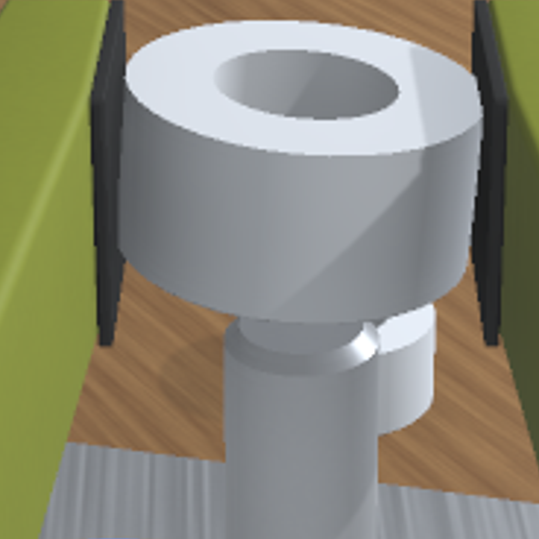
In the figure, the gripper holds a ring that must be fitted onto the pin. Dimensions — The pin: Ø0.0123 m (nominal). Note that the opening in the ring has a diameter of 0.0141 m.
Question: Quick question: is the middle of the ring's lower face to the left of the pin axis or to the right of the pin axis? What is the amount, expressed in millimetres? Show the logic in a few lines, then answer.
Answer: Lower end at (292, 244), pin at (301, 323)
Gap along the axis ≈ 6.6 mm
Pushed straight on, it lands at (292, 320)
Its miss has a component of 9.3 px to the left
Scale that way ≈ 12.73 px/mm
Offset = 9.3 / 12.73 = 0.7 mm
=> 0.7 mm left

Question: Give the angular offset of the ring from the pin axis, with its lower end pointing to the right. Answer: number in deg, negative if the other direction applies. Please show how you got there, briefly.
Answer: Lower end at (292, 244)
10 mm back along its center line: (302, 125)
If it were straight, that would be at (291, 126)
The difference has a component of 10.5 px to the right
At about 13.15 px/mm, that's 10.5 / 13.15 = 0.8 mm
Its tail end leans asin(0.8 / 10) = 5° that way, so its lower end points to the left
=> -5
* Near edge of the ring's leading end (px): (291, 326)
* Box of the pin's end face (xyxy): [239, 294, 363, 354]
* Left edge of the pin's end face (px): (239, 323)
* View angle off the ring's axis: 65°
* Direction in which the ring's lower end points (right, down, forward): [-0.08, 0.93, 0.36]
